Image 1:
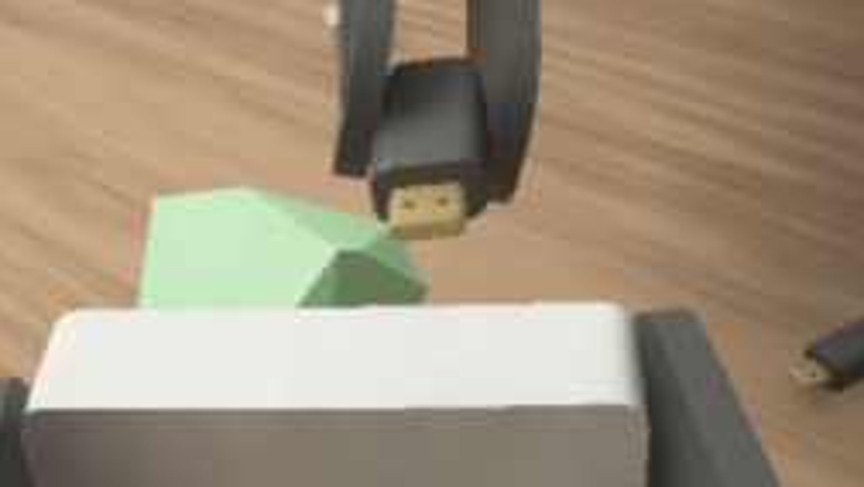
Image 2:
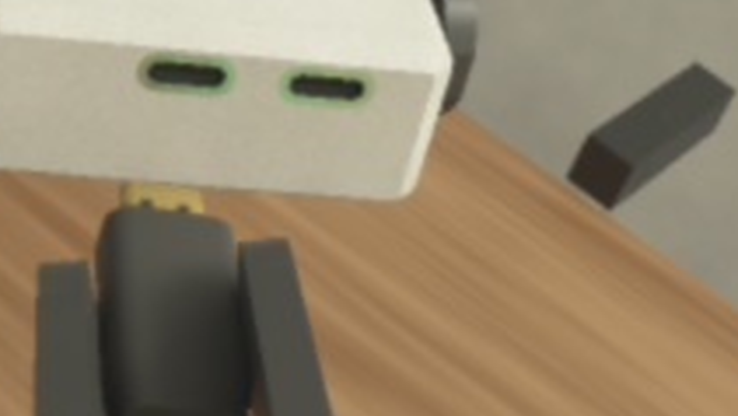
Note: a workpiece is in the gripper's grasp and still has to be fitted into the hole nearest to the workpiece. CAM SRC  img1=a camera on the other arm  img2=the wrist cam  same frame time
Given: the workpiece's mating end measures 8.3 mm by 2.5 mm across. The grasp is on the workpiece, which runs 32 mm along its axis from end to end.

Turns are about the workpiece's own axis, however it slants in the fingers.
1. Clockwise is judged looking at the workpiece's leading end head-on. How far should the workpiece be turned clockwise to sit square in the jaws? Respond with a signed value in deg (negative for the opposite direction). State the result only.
18
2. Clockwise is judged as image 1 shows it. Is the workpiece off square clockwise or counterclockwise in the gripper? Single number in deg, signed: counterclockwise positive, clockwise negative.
18
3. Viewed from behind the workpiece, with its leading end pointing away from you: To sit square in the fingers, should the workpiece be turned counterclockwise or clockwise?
Counterclockwise
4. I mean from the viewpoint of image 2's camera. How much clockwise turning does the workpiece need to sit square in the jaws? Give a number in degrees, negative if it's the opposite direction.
-18
